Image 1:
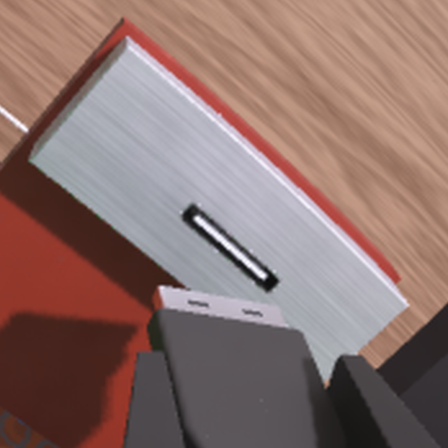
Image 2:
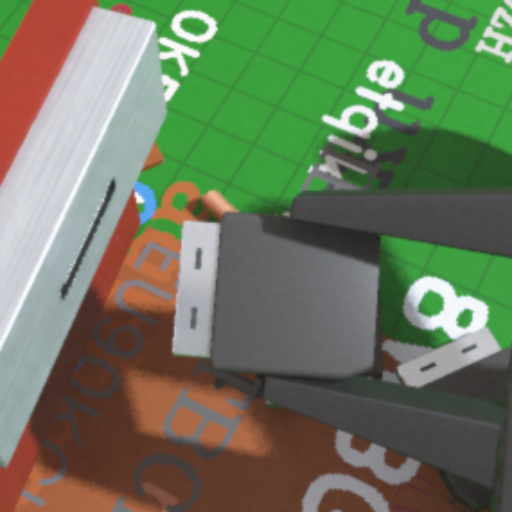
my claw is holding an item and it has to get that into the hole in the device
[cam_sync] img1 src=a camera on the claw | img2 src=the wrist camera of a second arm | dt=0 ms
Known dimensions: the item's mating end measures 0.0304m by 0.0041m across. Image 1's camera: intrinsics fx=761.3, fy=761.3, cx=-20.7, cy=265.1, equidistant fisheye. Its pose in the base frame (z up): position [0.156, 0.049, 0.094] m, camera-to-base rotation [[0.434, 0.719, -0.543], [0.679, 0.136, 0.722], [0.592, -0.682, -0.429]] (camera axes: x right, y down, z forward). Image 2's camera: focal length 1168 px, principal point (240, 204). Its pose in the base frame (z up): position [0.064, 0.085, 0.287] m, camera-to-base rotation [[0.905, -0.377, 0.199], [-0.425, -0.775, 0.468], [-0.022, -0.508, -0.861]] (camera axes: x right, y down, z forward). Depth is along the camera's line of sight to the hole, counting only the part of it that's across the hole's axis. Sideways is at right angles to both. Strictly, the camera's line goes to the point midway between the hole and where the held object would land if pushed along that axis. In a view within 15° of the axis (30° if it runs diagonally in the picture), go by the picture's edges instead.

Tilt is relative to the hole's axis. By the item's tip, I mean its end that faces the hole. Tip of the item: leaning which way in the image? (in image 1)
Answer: Left
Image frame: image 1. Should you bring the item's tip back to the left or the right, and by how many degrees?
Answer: The right, 3°
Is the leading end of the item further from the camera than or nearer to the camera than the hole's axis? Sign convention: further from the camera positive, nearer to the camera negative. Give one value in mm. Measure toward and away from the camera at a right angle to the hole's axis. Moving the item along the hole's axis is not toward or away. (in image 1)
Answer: 0.8
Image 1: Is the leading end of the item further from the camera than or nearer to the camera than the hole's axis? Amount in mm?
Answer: 0.8 mm further
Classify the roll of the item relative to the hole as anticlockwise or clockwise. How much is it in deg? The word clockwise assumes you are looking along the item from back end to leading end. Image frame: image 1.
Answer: 23 degrees anticlockwise
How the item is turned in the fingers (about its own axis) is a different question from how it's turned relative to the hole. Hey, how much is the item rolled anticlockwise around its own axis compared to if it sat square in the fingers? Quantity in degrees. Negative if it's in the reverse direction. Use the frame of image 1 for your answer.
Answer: -13
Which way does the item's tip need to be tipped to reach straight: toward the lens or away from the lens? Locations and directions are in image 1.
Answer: Away from the lens, by 16°.
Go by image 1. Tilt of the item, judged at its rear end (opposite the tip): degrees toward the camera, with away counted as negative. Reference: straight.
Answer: -16°
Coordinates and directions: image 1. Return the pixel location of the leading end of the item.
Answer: (217, 302)
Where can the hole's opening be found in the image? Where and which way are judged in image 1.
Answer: (231, 249)
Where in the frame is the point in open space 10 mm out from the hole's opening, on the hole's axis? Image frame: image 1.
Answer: (237, 267)
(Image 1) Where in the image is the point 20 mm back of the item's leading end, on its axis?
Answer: (240, 369)
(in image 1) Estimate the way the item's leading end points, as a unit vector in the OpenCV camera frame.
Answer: [-0.01, -0.63, 0.78]
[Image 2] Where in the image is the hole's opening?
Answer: (88, 238)
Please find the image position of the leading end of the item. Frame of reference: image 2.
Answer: (178, 287)
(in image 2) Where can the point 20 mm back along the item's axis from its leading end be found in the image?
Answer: (265, 294)
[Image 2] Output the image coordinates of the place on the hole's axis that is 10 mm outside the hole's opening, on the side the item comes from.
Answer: (129, 250)
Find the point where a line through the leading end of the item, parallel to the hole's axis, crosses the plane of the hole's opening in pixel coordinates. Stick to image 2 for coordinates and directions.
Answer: (87, 260)
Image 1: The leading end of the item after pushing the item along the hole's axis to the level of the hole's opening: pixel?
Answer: (206, 260)
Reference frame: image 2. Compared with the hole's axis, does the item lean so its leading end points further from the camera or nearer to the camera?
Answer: Nearer
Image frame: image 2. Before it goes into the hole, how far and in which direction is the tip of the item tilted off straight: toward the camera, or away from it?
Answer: 12° toward the camera
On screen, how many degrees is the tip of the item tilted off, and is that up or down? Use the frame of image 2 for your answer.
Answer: 12°, down
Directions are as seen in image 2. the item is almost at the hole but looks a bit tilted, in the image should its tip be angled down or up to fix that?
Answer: its tip should be angled up.
